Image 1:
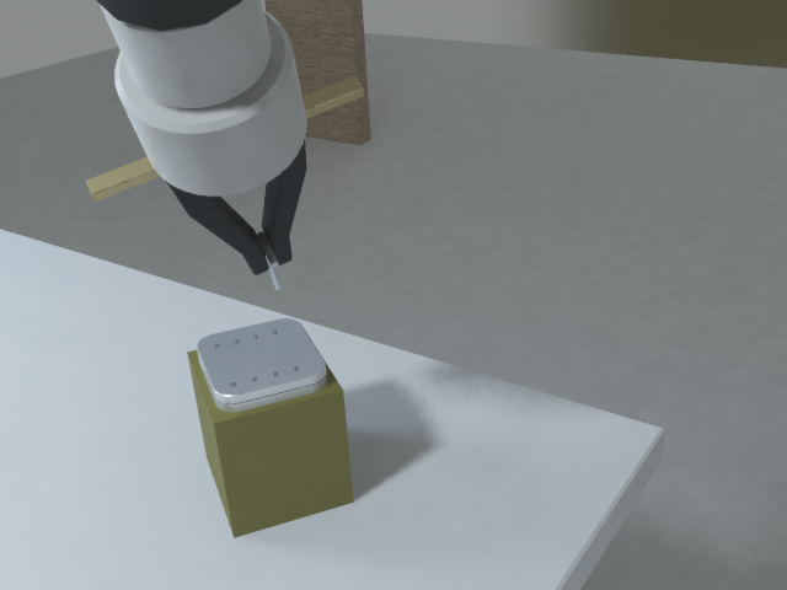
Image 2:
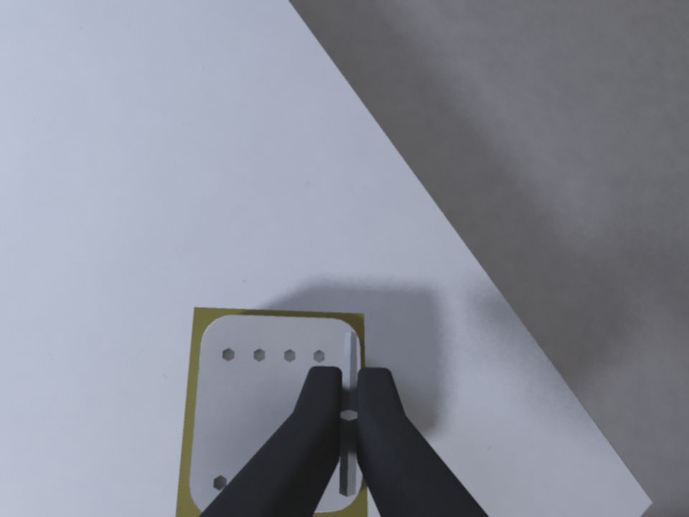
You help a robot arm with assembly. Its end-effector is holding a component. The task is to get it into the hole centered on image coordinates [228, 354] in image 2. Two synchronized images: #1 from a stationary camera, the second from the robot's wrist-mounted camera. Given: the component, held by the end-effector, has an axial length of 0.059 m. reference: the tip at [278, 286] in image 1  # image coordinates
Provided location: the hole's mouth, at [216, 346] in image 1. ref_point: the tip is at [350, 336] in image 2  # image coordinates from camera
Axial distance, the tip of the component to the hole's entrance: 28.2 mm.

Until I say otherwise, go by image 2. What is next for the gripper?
Tilt the component's rear end 12 degrees right and 31 degrees toward the top of the picture, pivoting on its tip. Shift the component 43.4 mm left and 4.5 mm toward the bottom of the picture. Then push it straight in.
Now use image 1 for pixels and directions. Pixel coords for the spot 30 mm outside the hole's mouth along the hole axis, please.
[208, 302]
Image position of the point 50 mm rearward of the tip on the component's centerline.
[263, 243]
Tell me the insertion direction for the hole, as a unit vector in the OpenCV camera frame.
[0.05, 0.88, 0.47]
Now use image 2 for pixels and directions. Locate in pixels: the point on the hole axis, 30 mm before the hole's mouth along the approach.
[228, 345]
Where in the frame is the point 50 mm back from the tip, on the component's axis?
[349, 410]
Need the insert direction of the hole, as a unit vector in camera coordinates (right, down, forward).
[-0.22, 0.29, 0.93]
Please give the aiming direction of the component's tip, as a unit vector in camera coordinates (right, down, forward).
[0.02, -0.23, 0.97]
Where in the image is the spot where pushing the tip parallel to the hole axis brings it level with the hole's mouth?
[335, 346]
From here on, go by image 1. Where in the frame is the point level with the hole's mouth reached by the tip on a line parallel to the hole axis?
[283, 327]
